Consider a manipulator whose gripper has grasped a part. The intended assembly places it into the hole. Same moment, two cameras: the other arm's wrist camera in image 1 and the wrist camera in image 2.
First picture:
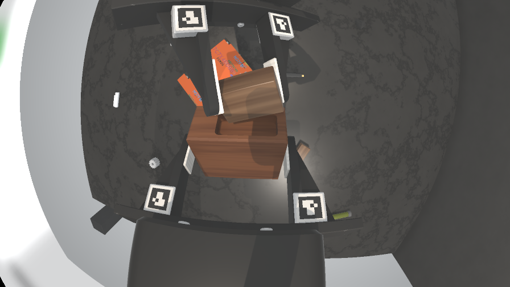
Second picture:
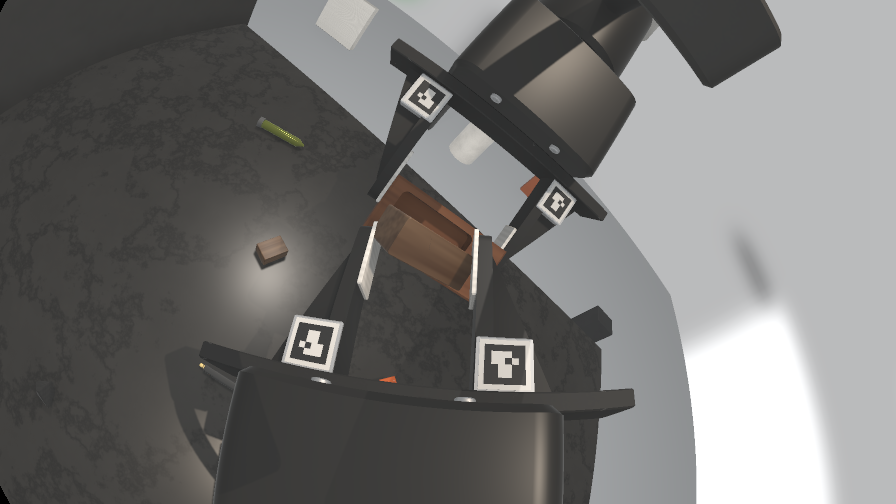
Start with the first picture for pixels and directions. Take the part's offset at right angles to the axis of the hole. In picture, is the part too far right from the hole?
Yes
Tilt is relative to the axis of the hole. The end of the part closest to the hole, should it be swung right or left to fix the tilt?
It should be swung left.
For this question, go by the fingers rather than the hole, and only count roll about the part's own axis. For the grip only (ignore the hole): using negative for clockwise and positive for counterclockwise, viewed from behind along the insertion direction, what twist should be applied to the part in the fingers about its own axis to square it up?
33°
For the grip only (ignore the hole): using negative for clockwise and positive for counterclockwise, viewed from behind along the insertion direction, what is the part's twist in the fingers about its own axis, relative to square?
-33°
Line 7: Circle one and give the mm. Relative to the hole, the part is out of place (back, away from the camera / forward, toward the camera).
Back, away from the camera, 5.8 mm
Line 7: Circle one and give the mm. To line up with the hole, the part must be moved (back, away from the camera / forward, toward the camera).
Forward, toward the camera, 5.8 mm
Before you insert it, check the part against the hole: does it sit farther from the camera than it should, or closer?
Farther
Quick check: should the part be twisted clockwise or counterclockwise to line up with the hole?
clockwise
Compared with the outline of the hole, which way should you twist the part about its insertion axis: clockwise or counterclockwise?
Twist it clockwise.
